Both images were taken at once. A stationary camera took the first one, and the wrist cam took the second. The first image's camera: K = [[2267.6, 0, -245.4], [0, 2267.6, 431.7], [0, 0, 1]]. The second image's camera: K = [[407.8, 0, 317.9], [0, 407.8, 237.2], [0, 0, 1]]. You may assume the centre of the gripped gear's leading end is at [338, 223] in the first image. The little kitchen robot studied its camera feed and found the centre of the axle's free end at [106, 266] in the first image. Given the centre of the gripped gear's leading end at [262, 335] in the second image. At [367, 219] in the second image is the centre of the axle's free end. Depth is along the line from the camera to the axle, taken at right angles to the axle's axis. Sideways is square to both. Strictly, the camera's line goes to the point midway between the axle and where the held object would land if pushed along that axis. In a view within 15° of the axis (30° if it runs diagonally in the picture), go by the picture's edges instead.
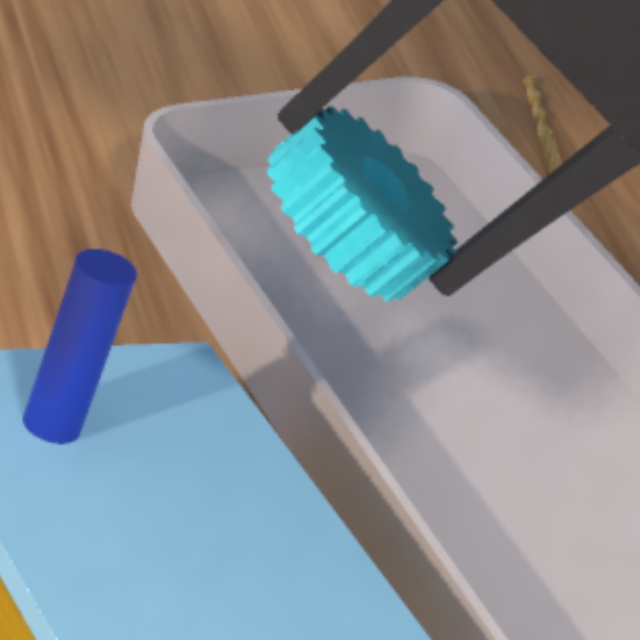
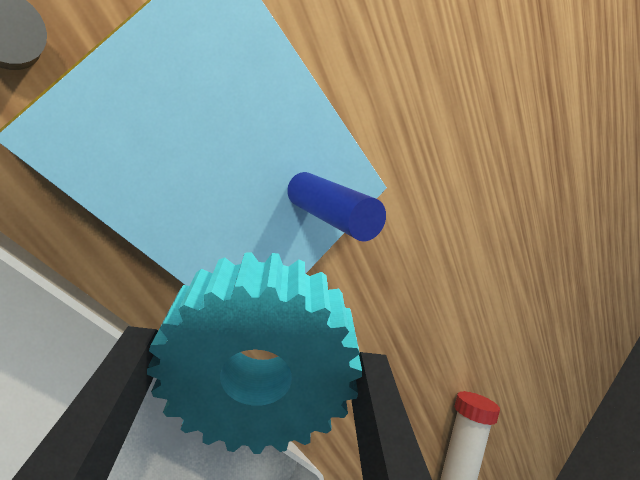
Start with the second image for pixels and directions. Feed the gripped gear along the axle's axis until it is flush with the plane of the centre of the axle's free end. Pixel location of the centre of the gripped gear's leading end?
[234, 296]

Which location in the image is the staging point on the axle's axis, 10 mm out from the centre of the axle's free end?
[388, 229]

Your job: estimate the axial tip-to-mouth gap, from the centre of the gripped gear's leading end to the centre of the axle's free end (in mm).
20

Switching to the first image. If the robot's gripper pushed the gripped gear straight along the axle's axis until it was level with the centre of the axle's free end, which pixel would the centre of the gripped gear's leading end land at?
[305, 302]

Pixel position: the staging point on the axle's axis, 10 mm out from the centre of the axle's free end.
[120, 227]

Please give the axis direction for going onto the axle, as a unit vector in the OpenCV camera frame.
[-0.19, 0.78, 0.60]

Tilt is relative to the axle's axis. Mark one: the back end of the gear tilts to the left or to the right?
right

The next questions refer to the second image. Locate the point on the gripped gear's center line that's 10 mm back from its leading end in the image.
[257, 365]

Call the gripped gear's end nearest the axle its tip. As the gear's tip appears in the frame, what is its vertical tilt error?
Tip tilted up

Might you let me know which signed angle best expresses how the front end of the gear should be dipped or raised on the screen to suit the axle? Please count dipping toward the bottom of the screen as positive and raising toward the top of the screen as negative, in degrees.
+20°
